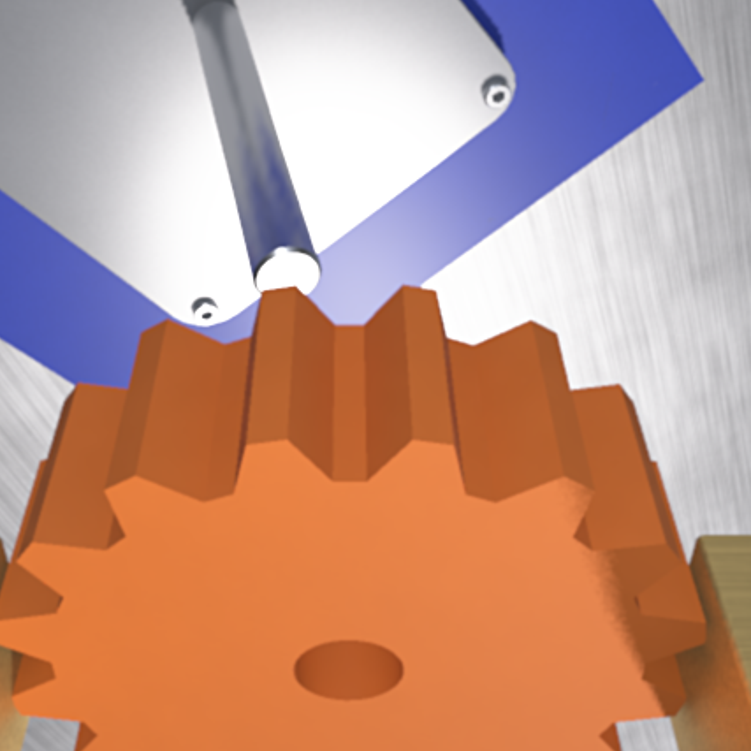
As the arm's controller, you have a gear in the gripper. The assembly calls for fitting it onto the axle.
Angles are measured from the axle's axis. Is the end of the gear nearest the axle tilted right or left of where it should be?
right
